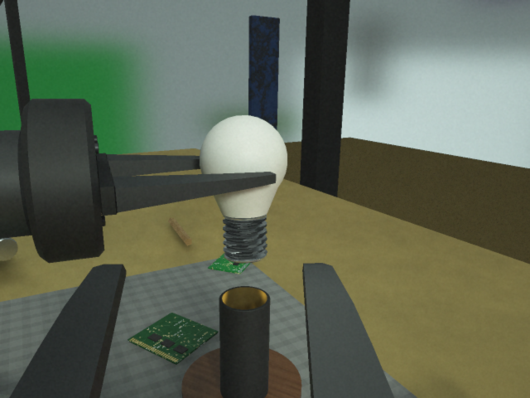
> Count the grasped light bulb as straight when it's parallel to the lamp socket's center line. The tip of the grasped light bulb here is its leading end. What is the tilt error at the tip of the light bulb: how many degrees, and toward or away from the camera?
4° toward the camera
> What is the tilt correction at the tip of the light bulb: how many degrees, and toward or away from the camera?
4° away from the camera
